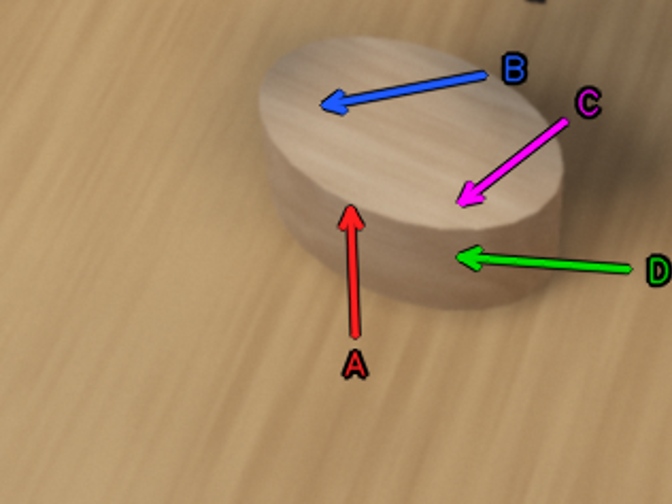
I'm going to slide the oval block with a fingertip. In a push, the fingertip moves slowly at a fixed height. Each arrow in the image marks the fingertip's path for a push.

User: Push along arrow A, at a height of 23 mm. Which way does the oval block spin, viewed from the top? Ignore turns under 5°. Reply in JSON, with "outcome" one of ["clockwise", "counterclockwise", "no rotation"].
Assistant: {"outcome": "clockwise"}
